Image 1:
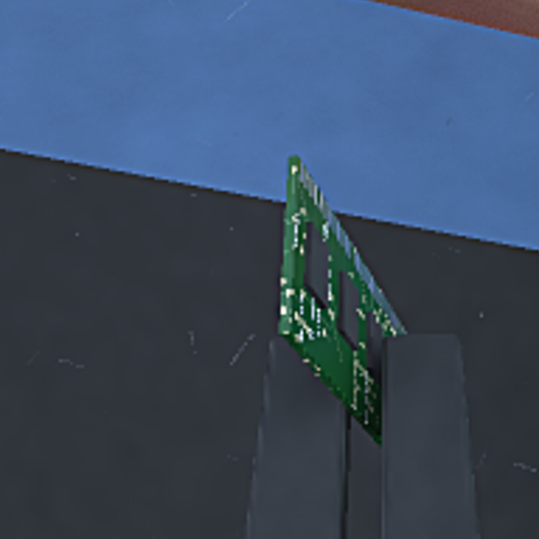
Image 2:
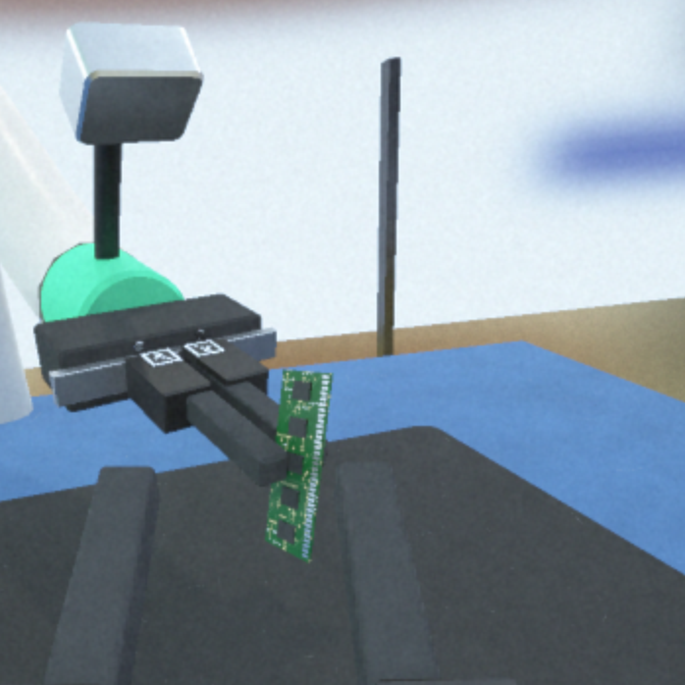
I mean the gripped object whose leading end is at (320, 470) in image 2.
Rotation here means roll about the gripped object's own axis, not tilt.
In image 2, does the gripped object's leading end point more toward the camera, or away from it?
Toward
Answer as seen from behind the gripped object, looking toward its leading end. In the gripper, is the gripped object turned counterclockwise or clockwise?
Counterclockwise
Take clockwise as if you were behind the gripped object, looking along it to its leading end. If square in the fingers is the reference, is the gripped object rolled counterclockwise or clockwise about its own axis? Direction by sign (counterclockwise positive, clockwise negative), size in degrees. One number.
16.6
